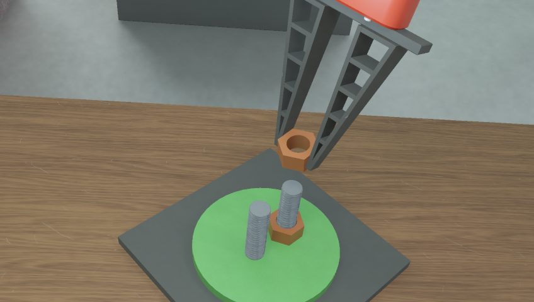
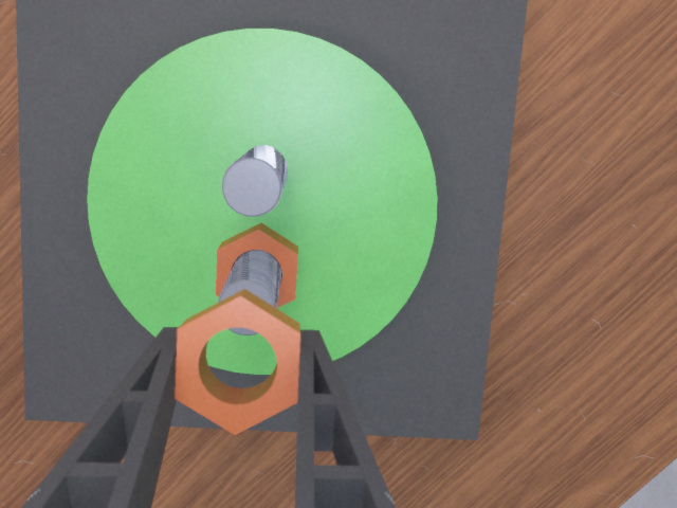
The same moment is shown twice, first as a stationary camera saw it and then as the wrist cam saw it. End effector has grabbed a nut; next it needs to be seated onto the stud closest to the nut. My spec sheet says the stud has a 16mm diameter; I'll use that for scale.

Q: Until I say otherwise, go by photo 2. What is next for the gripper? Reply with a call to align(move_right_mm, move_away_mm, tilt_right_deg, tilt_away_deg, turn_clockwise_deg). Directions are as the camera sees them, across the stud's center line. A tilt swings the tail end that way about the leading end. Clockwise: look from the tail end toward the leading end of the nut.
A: align(-1.9, -1.5, 1, 8, 0)
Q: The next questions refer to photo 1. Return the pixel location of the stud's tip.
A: (292, 187)
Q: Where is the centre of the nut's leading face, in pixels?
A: (297, 156)
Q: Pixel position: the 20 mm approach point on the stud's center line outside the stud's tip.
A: (295, 168)
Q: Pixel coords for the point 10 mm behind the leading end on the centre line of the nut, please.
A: (298, 147)
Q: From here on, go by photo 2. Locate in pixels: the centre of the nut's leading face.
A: (242, 352)
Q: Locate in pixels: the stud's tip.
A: (246, 308)
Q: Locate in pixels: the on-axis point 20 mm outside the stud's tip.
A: (239, 331)
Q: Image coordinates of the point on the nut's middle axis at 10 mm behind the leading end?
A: (239, 362)
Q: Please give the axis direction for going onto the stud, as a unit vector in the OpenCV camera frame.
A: [-0.04, -0.20, 0.98]
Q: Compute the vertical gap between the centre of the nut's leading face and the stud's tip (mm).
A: 30 mm
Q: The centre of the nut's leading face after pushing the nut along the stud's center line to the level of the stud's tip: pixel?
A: (252, 315)
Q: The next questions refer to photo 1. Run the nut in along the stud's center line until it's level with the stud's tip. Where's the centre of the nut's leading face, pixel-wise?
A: (292, 184)
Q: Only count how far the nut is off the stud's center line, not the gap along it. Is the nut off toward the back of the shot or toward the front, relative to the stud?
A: Toward the back
